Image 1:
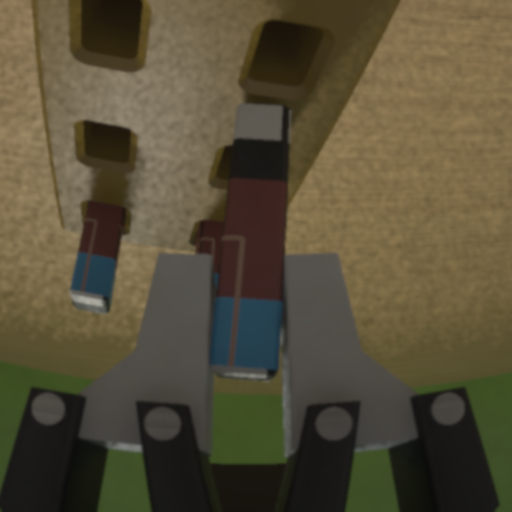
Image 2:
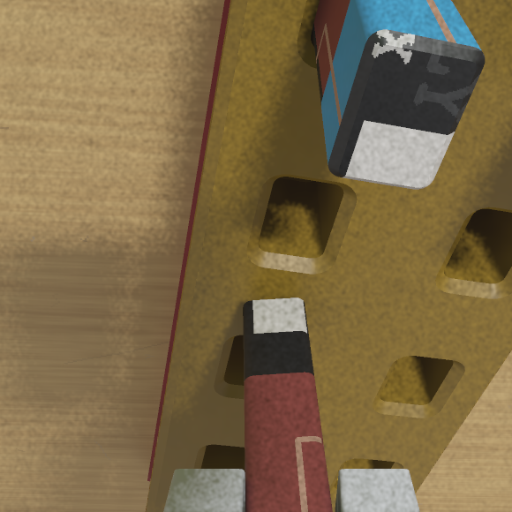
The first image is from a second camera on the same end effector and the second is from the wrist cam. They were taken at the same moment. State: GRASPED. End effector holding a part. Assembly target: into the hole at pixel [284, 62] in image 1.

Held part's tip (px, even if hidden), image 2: (274, 328)
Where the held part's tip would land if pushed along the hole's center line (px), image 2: (274, 318)
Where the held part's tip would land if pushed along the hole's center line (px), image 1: (263, 114)
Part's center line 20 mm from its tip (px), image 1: (256, 219)
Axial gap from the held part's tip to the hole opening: 0.22 cm
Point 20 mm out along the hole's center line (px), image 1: (288, 157)
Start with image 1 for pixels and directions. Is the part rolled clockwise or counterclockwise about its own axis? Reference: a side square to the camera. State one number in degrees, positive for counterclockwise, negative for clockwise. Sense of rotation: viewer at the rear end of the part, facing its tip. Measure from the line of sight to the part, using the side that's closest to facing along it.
1
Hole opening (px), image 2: (256, 370)
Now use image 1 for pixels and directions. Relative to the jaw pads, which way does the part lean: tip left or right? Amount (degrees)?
Right, 4°
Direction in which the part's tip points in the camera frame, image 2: [-0.08, -0.51, 0.86]
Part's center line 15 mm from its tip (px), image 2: (279, 403)
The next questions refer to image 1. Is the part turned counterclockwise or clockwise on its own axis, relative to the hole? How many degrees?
Counterclockwise, 12°
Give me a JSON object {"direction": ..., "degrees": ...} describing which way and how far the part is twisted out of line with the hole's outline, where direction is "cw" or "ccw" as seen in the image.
{"direction": "ccw", "degrees": 12}
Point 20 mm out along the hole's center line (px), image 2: (253, 478)
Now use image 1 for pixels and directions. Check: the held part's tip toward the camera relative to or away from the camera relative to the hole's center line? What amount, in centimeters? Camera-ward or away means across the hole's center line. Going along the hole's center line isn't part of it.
Away, 1.43 cm
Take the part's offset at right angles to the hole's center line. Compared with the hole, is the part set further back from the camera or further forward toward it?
Further back
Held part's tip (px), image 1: (263, 122)
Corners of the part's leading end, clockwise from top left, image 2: (248, 300), (298, 297), (298, 354), (251, 357)
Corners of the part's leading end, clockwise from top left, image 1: (241, 102), (286, 105), (283, 141), (242, 138)
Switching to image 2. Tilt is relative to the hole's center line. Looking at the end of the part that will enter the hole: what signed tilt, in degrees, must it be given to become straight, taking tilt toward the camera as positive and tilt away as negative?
6°
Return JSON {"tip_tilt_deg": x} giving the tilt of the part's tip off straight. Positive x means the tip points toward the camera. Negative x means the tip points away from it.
{"tip_tilt_deg": -6}
